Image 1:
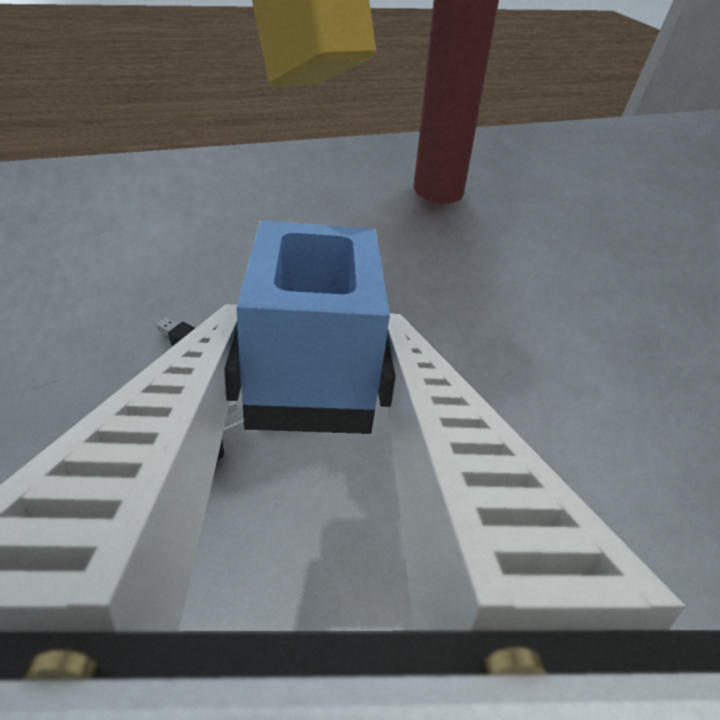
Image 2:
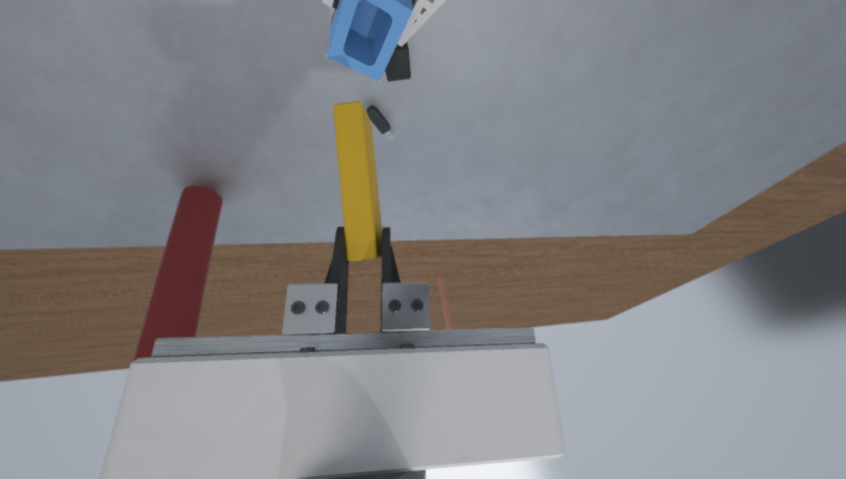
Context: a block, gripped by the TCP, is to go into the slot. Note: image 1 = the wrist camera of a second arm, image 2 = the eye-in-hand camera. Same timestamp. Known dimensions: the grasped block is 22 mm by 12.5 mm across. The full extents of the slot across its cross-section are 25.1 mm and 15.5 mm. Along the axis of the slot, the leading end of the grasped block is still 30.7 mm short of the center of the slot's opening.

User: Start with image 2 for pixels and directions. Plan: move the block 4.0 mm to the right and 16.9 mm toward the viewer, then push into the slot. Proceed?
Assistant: Not yet. Tilt the block's tail end 8° to the left and 22° toward the viewer, pivoting on its tip. Roll it 34° clockwise, as seen from its tail end. Then make that move, and guide it straight in.
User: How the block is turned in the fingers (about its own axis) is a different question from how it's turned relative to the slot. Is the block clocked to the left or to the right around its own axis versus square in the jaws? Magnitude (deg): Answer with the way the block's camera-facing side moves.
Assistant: 8° left
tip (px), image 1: (320, 73)
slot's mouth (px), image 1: (316, 260)
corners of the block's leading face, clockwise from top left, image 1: (273, 87), (324, 59), (373, 57), (317, 84)
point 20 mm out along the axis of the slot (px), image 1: (321, 159)
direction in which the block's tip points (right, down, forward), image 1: [0.17, 0.93, 0.34]
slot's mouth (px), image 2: (367, 35)
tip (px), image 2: (353, 114)
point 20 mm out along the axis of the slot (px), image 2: (365, 64)
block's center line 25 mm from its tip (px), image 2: (358, 169)
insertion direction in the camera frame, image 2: [-0.06, -0.90, 0.43]
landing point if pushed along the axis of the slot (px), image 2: (356, 70)
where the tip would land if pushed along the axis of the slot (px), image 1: (314, 225)
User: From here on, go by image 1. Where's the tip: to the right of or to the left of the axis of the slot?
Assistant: left
